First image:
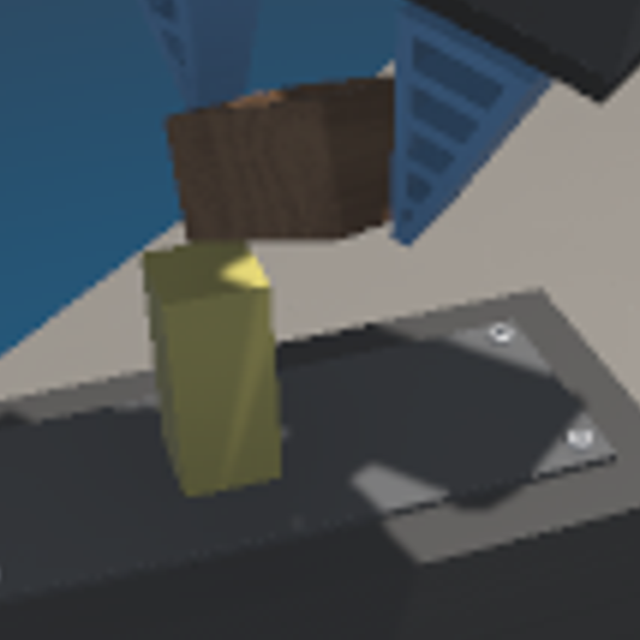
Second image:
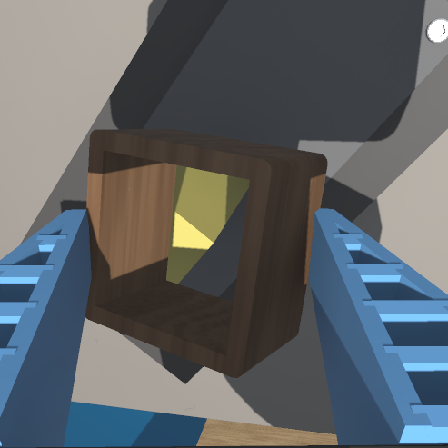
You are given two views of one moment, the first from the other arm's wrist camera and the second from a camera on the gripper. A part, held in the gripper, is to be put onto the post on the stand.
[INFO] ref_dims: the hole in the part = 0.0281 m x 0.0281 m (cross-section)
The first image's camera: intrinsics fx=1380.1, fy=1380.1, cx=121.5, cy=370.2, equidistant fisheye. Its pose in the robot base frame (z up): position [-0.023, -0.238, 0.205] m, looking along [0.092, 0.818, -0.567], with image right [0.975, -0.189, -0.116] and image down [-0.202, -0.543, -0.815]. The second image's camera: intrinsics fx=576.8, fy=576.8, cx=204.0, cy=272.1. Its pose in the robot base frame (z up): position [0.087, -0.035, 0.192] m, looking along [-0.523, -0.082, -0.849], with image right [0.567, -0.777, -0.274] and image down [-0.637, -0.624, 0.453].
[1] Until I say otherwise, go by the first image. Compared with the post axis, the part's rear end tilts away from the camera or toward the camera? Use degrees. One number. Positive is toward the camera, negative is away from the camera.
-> -20
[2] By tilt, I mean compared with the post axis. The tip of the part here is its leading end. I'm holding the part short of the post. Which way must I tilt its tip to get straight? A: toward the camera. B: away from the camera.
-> B
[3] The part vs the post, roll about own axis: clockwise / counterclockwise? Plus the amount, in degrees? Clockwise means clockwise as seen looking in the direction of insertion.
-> counterclockwise, 35°
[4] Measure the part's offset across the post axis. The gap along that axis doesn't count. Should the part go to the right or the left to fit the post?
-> It should go to the left.
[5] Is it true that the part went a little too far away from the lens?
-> No
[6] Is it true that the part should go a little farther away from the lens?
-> Yes
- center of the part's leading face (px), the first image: [325, 218]
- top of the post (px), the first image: [203, 268]
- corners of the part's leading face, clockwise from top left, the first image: [182, 244], [312, 200], [466, 194], [341, 241]
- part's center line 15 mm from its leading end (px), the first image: [310, 131]
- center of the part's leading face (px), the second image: [230, 230]
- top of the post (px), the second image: [156, 244]
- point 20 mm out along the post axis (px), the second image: [121, 286]
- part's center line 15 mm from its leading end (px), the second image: [186, 243]
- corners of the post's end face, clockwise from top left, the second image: [145, 187], [213, 242], [167, 296], [103, 245]
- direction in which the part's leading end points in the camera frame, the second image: [0.54, -0.20, 0.81]
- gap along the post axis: 10.8 mm
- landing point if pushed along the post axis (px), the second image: [242, 210]
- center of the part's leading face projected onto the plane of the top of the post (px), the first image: [327, 273]
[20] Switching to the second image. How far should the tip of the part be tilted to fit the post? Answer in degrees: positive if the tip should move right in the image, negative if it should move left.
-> -17°
